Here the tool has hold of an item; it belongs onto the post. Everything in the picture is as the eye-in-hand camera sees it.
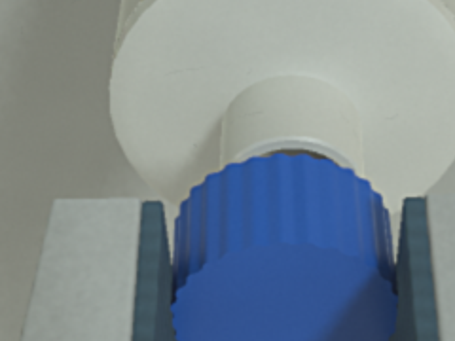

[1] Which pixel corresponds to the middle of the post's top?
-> (291, 193)
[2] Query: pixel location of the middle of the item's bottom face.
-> (282, 232)
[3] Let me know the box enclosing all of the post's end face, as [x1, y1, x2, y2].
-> [218, 137, 365, 244]
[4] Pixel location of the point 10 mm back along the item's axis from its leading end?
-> (285, 310)
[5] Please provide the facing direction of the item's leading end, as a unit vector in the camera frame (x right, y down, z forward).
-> [-0.02, -0.79, 0.61]
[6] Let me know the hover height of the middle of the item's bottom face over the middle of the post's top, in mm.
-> 12 mm
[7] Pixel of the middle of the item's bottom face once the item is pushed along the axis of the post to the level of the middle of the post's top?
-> (282, 150)
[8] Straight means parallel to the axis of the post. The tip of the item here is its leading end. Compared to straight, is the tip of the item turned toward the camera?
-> Yes
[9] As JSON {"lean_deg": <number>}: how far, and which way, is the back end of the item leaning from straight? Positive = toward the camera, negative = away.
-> {"lean_deg": -2}
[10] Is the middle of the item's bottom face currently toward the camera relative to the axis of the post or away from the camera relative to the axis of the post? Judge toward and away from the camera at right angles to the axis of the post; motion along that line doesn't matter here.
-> toward
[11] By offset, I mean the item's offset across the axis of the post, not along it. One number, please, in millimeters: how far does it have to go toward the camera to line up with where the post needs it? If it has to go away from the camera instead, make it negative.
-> -6 mm
